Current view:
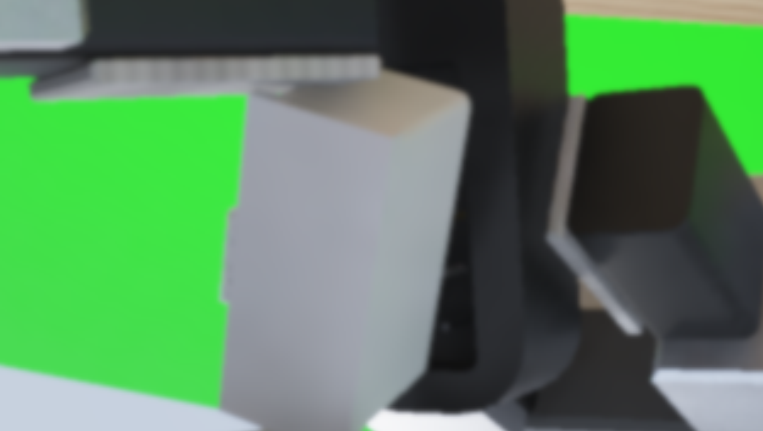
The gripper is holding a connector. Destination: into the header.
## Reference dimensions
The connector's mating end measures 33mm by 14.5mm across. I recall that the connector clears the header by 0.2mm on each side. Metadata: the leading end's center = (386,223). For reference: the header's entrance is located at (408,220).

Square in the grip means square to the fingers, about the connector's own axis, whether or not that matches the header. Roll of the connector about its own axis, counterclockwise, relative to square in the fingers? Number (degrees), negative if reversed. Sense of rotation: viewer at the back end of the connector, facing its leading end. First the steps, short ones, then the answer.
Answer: Across its leading end, its midline runs from (326,203) to (447,243)
Square in the fingers, that would run from (327,225) to (447,220)
So it's rolled about 20° clockwise
Final answer: -20
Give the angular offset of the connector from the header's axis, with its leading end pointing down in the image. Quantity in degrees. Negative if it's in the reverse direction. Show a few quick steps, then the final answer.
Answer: Leading end at (386,223)
10 mm back along its center line: (341,254)
If it were straight, that would be at (336,230)
The difference has a component of 25.2 px down in the image
At about 9.96 px/mm, that's 25.2 / 9.96 = 2.5 mm
Its back end leans asin(2.5 / 10) = 14° that way, so its leading end points up in the image
Final answer: -14
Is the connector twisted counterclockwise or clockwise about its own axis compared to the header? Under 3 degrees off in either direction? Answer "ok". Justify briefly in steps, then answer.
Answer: Across its leading end, its midline runs from (326,203) to (447,243)
Matched to the header, that would run from (327,226) to (447,220)
So it's rolled about 20° clockwise
Final answer: clockwise
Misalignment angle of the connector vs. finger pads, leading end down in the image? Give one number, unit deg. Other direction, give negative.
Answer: -15
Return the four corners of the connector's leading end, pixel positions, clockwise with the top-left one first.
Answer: (345,57), (473,94), (424,377), (310,335)
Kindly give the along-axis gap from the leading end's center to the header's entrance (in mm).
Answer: 4.7 mm
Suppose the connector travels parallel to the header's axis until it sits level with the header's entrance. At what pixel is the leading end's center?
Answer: (407,220)
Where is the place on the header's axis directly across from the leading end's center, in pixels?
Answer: (386,223)
